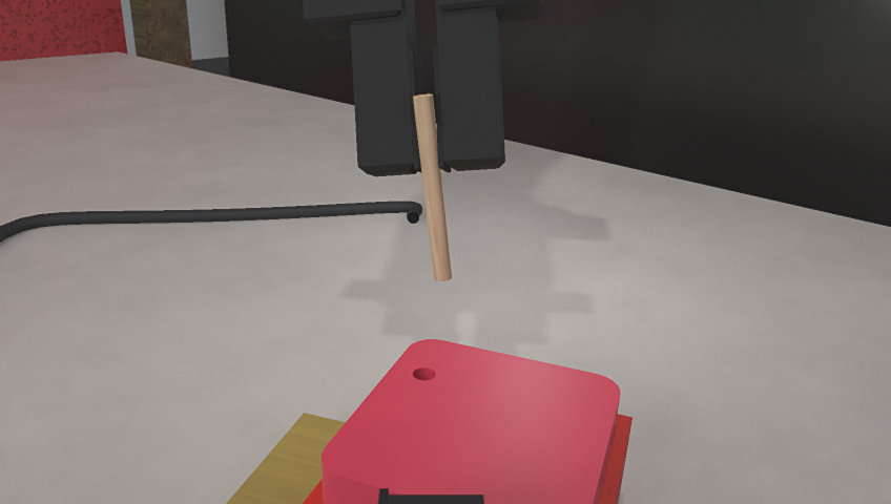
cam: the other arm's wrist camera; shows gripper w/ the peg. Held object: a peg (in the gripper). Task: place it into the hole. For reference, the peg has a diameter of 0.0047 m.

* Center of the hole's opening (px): (424, 374)
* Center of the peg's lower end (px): (443, 278)
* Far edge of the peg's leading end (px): (443, 274)
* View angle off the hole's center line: 57°
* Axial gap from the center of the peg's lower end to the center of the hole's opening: 8.3 mm
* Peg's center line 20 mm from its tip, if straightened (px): (445, 204)
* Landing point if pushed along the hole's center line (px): (441, 306)

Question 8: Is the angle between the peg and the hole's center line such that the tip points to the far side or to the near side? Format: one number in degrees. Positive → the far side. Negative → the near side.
-3

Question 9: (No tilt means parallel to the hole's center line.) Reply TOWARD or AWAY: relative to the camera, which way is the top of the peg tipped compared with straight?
AWAY

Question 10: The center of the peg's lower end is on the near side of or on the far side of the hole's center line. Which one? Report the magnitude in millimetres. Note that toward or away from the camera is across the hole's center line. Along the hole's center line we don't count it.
32.7 mm to the far side

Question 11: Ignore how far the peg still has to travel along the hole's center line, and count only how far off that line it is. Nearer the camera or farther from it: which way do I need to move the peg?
Nearer the camera.

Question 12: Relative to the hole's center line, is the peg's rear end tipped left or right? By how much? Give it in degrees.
8° left

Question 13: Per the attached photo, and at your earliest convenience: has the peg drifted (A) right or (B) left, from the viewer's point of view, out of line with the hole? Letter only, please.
A
